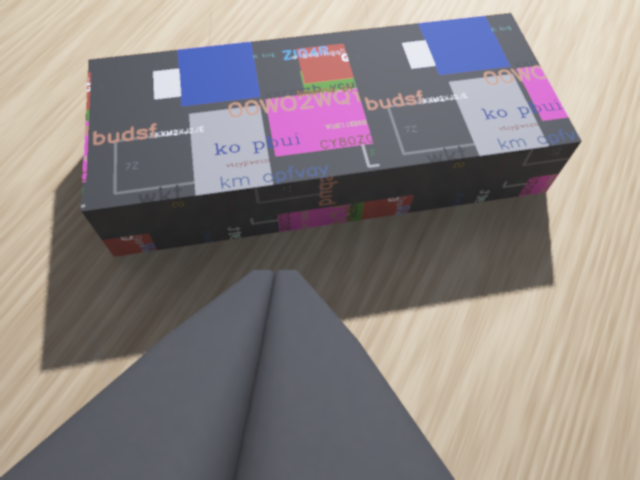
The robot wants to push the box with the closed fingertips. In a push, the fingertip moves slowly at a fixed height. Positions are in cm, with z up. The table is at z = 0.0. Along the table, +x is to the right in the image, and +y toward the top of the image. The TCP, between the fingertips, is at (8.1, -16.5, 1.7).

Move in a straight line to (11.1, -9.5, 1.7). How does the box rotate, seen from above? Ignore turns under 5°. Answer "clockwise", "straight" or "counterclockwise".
counterclockwise

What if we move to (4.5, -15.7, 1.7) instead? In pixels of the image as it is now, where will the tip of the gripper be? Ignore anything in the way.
(154, 256)

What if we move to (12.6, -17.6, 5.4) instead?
(472, 258)
